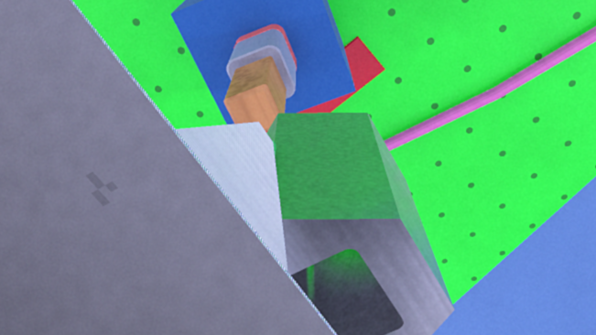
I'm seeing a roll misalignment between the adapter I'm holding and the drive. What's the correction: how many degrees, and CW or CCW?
9° CW
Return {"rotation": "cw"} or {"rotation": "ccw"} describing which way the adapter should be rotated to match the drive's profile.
{"rotation": "cw"}
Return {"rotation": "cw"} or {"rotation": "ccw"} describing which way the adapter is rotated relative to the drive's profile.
{"rotation": "ccw"}
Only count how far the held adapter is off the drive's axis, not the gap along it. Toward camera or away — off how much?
10.9 mm toward the camera.
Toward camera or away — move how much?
10.9 mm away from the camera.
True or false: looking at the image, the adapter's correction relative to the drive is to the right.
False
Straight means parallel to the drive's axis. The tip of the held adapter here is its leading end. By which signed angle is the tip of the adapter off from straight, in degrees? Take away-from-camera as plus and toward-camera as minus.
+2°
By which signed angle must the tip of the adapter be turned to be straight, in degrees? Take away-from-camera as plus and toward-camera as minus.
-2°
